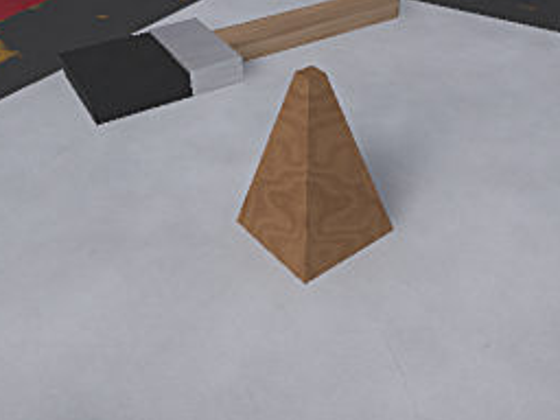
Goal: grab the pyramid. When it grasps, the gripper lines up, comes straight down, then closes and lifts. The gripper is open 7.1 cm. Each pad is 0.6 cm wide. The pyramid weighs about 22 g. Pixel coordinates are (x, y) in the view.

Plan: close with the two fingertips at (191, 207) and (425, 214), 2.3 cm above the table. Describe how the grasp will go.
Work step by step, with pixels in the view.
Way in: clear.
The fingers overlap it by 0.7 cm from their tips.
They meet a corner or a slope.
That's too steep for friction to hold.
Answer: It slips out as the fingers close.
